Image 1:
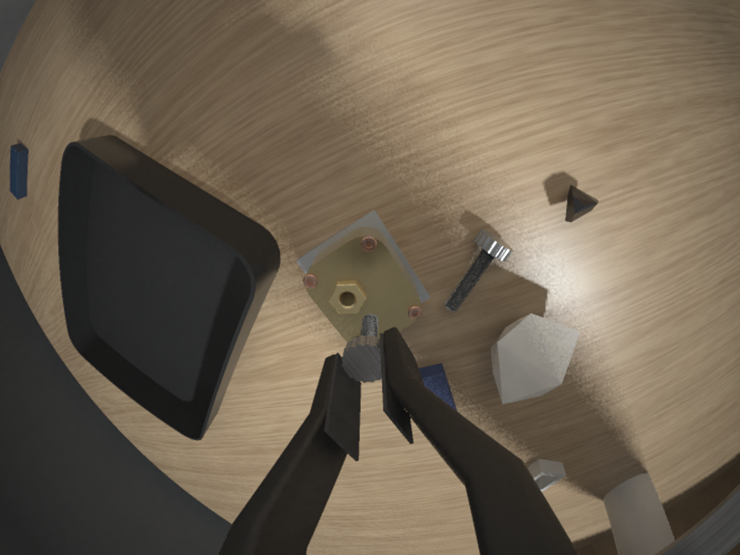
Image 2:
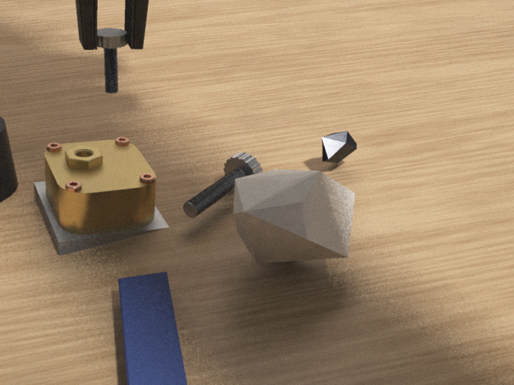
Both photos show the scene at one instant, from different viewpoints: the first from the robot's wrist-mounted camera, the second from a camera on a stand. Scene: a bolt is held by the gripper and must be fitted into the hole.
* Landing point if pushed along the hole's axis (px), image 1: (370, 288)
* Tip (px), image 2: (111, 91)
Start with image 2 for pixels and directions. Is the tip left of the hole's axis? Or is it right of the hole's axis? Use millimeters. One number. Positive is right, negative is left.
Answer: +12.0
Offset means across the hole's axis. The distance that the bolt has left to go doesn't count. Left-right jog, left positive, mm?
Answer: 12.0 mm
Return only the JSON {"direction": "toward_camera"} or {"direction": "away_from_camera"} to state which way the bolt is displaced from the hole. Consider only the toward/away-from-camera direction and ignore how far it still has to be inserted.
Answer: {"direction": "away_from_camera"}
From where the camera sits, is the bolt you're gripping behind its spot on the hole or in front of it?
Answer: Behind
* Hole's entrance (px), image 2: (83, 152)
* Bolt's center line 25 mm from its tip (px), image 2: (109, 35)
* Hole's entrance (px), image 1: (347, 299)
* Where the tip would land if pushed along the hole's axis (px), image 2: (111, 151)
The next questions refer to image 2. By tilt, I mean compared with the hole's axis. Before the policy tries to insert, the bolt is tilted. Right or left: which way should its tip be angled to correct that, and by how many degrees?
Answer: Left, 2 degrees
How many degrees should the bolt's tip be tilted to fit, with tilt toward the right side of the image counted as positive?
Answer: -2°
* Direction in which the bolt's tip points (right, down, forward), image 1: [0.05, -0.36, 0.93]
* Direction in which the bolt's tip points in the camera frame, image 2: [-0.05, 0.89, 0.45]
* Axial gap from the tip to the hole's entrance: 29.0 mm
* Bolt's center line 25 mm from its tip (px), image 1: (366, 361)
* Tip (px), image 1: (370, 320)
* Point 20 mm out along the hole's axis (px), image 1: (343, 321)
